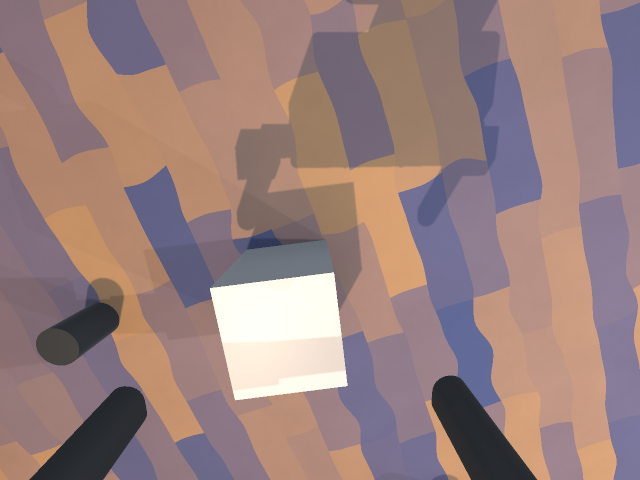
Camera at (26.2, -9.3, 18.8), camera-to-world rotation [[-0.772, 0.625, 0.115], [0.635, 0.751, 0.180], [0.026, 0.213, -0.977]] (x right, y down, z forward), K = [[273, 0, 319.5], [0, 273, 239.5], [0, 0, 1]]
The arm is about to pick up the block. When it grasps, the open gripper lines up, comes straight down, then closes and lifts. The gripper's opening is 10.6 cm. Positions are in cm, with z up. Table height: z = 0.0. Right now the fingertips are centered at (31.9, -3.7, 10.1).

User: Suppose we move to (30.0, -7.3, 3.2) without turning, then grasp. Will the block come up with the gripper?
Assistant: No.

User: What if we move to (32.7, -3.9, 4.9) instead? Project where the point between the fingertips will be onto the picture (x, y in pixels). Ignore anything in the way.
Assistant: (285, 332)

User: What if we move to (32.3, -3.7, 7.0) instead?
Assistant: (290, 353)

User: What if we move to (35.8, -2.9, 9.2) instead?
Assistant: (234, 445)

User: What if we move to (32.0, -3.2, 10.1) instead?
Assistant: (297, 408)
